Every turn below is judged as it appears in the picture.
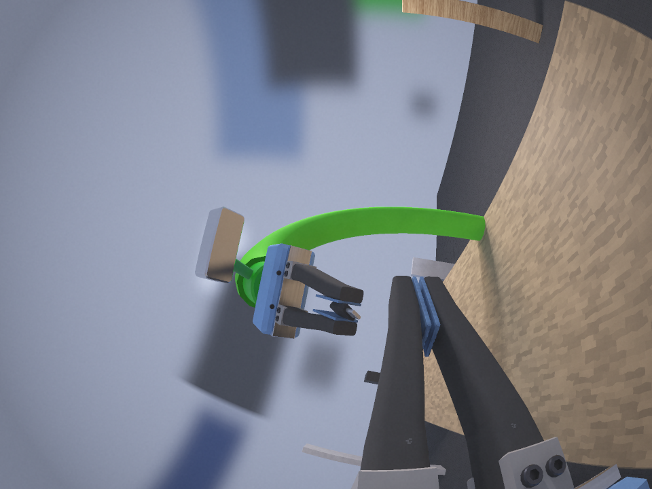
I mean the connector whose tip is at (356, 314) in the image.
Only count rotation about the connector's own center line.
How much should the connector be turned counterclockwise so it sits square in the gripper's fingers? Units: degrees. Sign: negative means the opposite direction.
+31
